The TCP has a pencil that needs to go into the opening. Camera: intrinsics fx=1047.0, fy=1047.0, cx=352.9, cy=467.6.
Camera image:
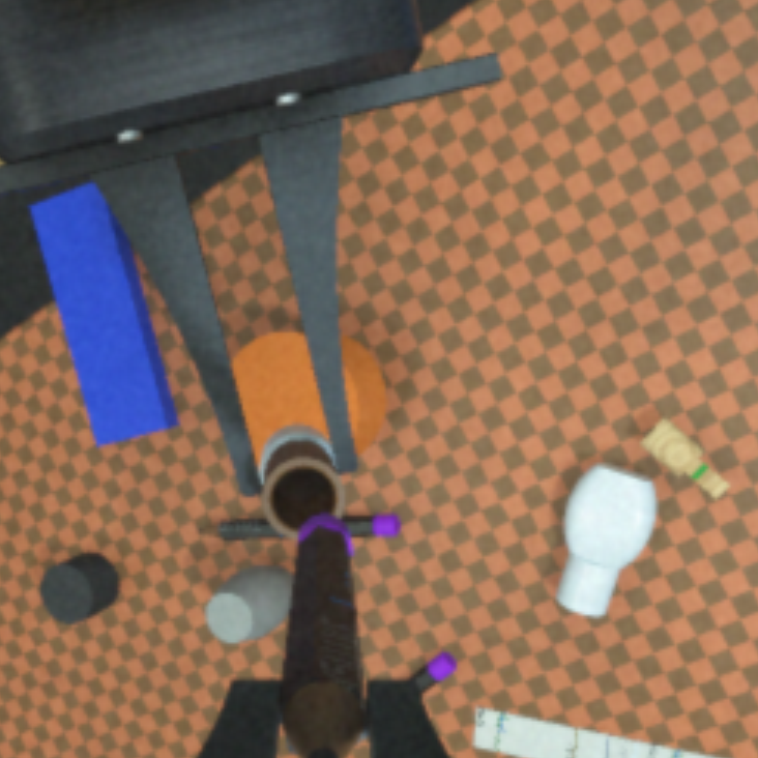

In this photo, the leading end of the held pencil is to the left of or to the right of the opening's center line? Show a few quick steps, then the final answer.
Leading end at (324,539), opening at (303,499)
Gap along the axis ≈ 43.4 mm
Pushed straight in, it lands at (316,503)
Its miss has a component of 12.8 px right
Scale that way ≈ 4.32 px/mm
Offset = 12.8 / 4.32 = 3.0 mm
Answer: right
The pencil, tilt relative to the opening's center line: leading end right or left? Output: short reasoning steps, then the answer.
Leading end at (324,539)
50 mm back along its center line: (324,613)
If it were straight, that would be at (339,606)
The difference has a component of 15.3 px left
At about 6.96 px/mm, that's 15.3 / 6.96 = 2.2 mm
Its rear end leans asin(2.2 / 50) = 3° that way, so its leading end points right
Answer: right
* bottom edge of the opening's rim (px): (303,530)
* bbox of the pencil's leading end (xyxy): [303, 518, 345, 560]
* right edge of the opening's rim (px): (335,498)
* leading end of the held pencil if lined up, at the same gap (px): (309,534)
